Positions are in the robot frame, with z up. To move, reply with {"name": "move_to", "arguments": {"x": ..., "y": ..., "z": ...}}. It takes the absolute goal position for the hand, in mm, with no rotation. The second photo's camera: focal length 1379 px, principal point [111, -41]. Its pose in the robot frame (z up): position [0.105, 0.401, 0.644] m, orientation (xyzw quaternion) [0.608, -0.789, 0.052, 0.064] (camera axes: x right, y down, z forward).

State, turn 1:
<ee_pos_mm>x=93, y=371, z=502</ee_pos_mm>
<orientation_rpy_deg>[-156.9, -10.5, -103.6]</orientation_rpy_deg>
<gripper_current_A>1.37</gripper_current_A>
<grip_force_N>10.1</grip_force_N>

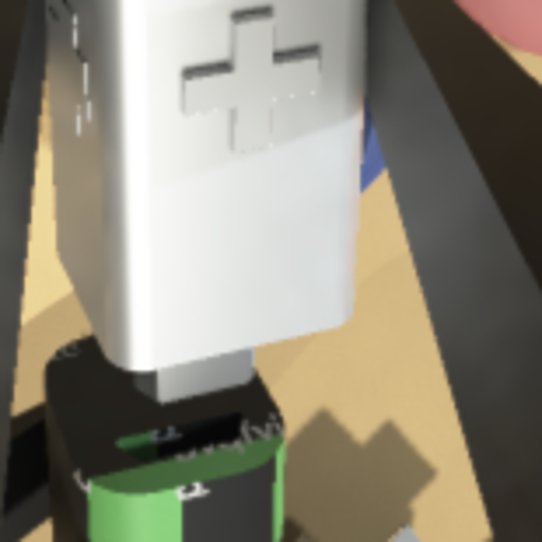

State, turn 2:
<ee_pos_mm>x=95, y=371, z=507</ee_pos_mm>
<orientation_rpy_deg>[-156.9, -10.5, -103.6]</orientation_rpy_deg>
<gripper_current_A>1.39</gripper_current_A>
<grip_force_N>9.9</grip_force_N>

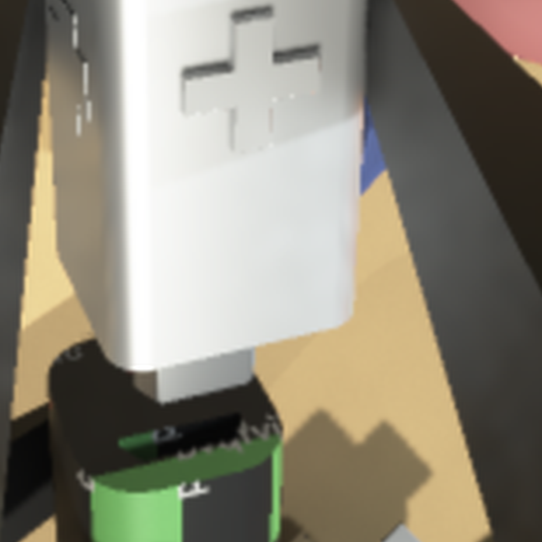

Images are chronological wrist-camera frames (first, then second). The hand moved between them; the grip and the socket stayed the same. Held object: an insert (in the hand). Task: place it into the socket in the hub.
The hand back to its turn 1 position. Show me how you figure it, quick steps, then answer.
Now at x=95, y=371, z=507
Move by x=-2, y=0, z=-5
x: 95 - 2 = 93
y: 371 + 0 = 371
z: 507 - 5 = 502
So: {"name": "move_to", "arguments": {"x": 93, "y": 371, "z": 502}}
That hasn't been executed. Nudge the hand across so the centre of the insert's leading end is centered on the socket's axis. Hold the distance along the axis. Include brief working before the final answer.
Now at x=95, y=371, z=507
Move by x=1, y=1, z=-2
x: 95 + 1 = 96
y: 371 + 1 = 372
z: 507 - 2 = 505
So: {"name": "move_to", "arguments": {"x": 96, "y": 372, "z": 505}}
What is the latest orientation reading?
[-156.9, -10.5, -103.6]
